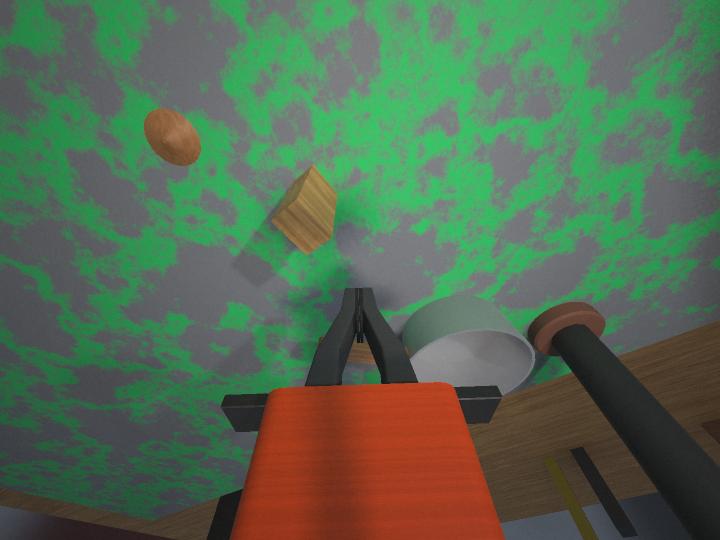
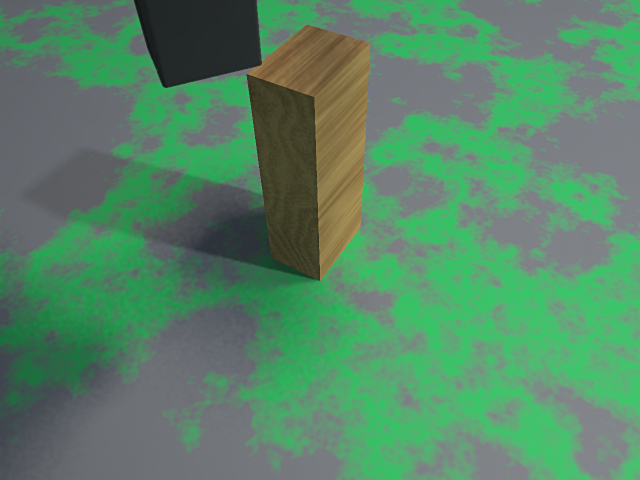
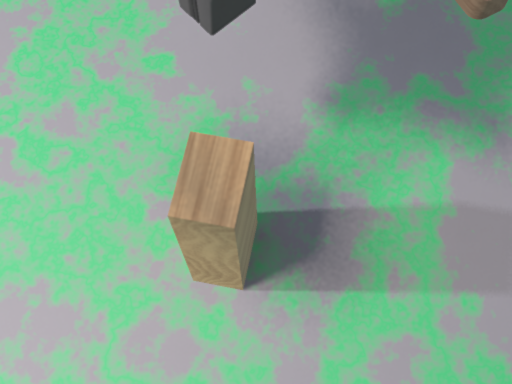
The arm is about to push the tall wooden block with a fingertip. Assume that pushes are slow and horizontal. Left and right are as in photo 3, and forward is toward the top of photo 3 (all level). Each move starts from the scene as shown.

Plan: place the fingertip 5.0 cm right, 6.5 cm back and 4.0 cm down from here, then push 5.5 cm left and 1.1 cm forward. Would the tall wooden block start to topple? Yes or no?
Yes

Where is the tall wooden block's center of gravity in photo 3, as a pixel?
(219, 220)

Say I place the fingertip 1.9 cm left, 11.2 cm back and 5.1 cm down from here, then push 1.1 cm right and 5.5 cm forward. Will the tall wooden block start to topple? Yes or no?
Yes

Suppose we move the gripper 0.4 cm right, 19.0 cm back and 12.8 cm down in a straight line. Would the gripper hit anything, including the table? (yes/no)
yes
